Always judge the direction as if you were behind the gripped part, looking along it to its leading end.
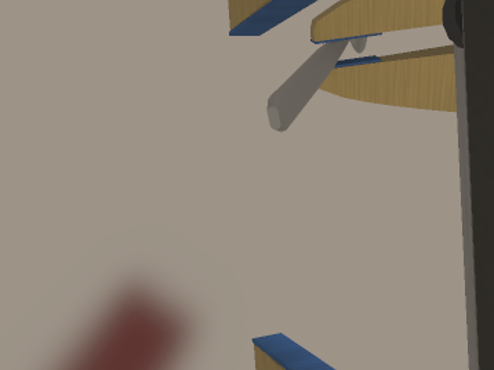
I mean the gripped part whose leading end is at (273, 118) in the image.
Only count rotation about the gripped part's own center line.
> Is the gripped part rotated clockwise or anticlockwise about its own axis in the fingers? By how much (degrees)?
8° clockwise
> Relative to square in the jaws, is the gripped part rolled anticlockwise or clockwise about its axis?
Clockwise
